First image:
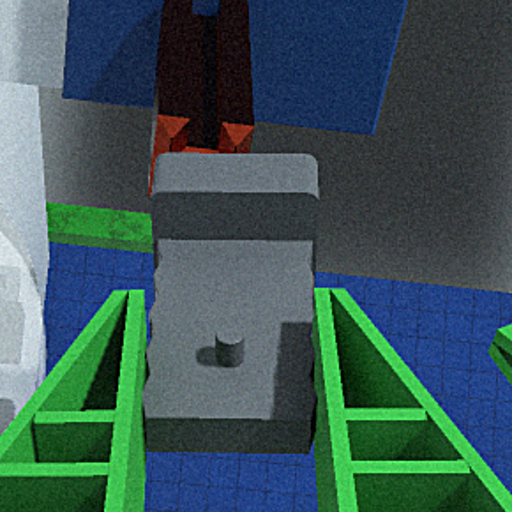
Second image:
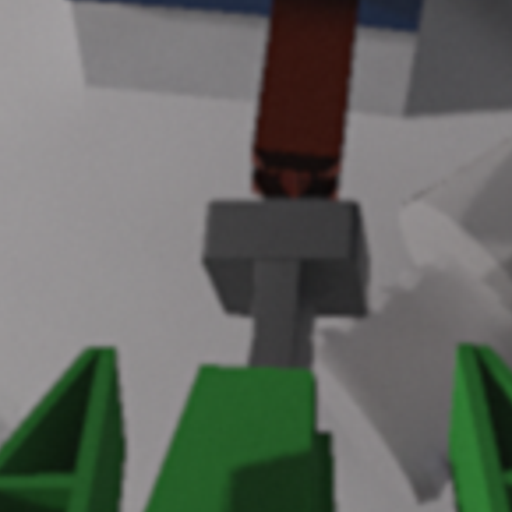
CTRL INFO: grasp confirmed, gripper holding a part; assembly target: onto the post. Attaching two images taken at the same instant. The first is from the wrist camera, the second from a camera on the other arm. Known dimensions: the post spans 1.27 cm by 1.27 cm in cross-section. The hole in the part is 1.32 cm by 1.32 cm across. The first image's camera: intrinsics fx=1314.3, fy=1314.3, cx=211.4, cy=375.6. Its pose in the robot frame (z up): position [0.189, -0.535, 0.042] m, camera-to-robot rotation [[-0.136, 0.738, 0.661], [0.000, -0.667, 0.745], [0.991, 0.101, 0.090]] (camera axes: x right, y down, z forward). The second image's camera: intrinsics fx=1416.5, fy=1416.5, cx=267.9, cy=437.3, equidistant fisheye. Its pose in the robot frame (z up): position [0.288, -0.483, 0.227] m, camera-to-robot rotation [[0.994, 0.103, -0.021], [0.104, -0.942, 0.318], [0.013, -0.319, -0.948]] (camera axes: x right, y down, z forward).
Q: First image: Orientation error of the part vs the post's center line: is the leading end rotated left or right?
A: right

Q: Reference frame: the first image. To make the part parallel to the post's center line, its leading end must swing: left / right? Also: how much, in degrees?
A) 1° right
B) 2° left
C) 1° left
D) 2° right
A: B

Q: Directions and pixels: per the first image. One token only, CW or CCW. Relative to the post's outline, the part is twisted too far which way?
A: CCW

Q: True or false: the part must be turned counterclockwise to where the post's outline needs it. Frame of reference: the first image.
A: False

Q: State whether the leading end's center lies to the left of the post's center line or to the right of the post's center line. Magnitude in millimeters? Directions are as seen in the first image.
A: 4.7 mm right

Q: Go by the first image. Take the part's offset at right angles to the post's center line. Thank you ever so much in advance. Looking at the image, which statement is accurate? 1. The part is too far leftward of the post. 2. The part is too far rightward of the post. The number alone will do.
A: 2

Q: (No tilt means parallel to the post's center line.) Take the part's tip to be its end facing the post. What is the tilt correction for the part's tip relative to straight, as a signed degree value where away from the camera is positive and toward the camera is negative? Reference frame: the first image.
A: +2°

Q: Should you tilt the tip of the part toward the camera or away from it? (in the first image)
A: away

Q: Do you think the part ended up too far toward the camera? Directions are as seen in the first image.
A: No

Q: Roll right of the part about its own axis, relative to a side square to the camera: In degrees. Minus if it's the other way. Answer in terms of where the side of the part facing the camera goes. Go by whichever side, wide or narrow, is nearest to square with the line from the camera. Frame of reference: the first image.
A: -2
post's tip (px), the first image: (199, 170)
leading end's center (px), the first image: (236, 218)
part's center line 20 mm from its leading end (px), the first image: (232, 321)
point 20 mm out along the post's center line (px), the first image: (198, 260)
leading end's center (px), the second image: (291, 231)
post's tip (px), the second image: (294, 187)
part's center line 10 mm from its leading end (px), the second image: (286, 300)
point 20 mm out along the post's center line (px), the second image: (278, 318)
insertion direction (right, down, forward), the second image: [0.11, -0.94, 0.32]
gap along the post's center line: 9.4 mm
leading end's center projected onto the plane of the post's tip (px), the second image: (299, 171)
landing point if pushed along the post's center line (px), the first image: (235, 177)

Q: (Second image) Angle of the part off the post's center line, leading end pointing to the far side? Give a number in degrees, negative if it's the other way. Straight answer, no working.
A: -2

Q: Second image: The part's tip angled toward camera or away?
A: toward
